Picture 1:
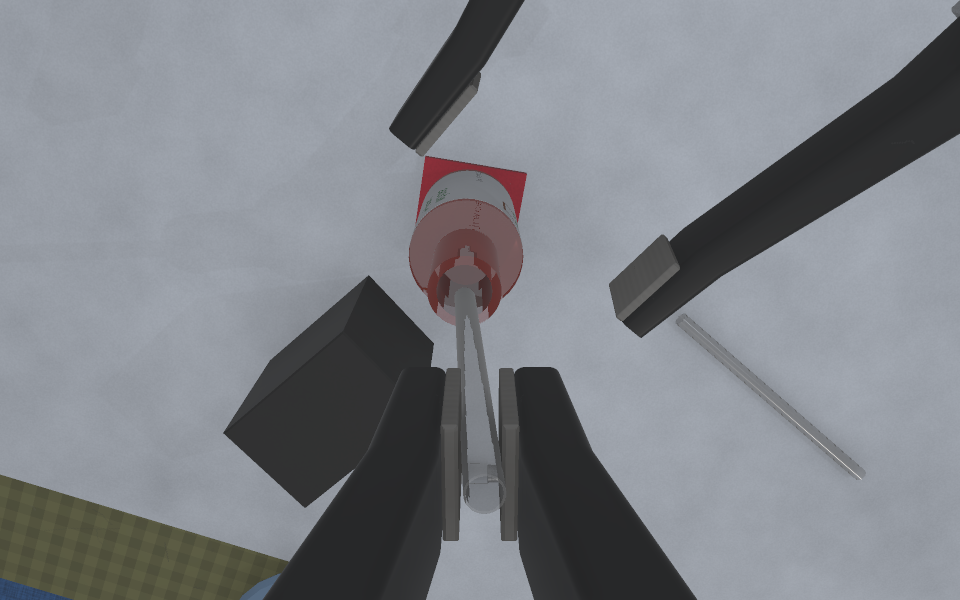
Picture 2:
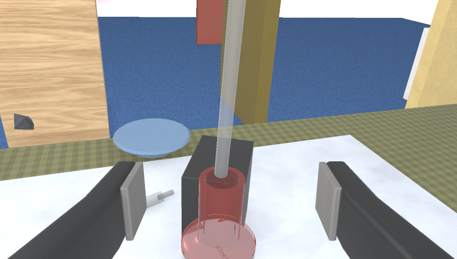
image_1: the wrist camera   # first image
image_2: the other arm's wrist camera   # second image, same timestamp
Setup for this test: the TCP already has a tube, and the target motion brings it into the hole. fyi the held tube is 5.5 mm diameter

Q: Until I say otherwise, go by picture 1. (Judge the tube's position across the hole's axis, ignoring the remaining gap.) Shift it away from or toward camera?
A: Toward

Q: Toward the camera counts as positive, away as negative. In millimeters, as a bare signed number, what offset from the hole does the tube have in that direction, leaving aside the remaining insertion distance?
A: -1

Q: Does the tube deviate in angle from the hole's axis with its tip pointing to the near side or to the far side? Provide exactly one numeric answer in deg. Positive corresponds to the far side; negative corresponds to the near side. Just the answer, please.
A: 5.3

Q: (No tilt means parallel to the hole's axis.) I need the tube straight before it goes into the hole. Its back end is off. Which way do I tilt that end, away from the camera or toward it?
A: Away from the camera.

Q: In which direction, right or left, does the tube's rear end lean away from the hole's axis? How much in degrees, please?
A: right, 1.9°

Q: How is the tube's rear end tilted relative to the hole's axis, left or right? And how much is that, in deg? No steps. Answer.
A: right, 1.9°

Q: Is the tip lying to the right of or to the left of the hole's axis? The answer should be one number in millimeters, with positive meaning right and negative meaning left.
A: 0
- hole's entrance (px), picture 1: (464, 291)
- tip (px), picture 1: (464, 297)
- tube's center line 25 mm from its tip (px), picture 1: (467, 321)
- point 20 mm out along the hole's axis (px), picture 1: (463, 317)
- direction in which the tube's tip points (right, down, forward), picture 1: [-0.04, -0.23, 0.97]
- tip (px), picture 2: (220, 173)
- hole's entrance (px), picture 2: (222, 178)
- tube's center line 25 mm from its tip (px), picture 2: (225, 124)
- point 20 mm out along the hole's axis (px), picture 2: (224, 137)
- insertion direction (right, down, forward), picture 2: [-0.06, 0.89, 0.46]
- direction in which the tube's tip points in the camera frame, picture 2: [-0.09, 0.84, 0.53]
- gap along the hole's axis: 2 mm
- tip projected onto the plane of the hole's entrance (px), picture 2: (220, 177)
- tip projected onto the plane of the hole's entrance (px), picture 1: (464, 295)
